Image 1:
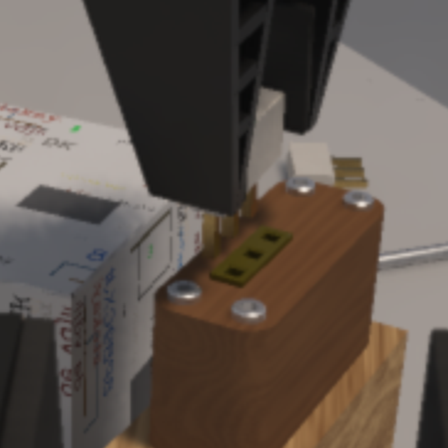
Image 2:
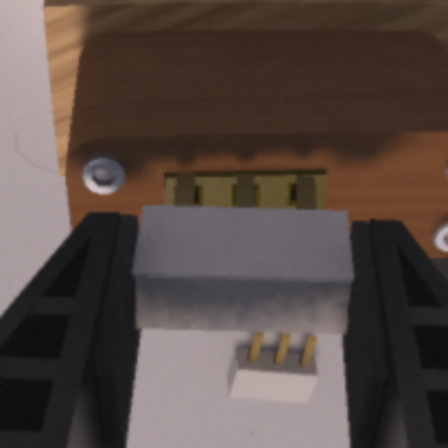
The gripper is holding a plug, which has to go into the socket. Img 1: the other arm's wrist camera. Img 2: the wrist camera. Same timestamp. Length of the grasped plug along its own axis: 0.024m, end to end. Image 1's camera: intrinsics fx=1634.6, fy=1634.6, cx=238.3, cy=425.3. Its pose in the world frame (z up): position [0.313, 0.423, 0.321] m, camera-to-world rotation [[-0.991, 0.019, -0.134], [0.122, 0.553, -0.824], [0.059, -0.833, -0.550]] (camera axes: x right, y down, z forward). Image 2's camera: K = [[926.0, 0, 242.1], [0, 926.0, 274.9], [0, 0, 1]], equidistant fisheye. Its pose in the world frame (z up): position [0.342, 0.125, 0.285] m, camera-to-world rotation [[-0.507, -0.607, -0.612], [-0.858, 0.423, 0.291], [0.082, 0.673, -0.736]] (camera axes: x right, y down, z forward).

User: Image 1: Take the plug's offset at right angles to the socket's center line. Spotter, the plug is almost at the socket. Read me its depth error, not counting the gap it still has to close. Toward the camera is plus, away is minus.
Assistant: -1.5 mm
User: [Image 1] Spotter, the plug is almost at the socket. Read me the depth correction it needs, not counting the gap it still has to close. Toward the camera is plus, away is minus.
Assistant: +1.5 mm
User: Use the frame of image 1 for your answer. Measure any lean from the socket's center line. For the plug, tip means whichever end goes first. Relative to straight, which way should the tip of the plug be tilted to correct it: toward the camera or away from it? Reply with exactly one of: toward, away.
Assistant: toward
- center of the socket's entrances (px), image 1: (252, 252)
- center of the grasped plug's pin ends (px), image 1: (230, 234)
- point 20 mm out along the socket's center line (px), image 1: (259, 152)
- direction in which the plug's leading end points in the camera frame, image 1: [-0.02, 0.78, 0.63]
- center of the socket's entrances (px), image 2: (245, 195)
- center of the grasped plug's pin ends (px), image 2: (245, 180)
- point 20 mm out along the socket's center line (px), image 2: (259, 293)
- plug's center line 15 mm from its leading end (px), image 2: (243, 254)
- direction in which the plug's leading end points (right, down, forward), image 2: [0.02, -0.68, 0.74]
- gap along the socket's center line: 2.8 mm
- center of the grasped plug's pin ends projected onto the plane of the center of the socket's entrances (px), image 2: (244, 168)
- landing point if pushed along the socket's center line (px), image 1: (229, 247)
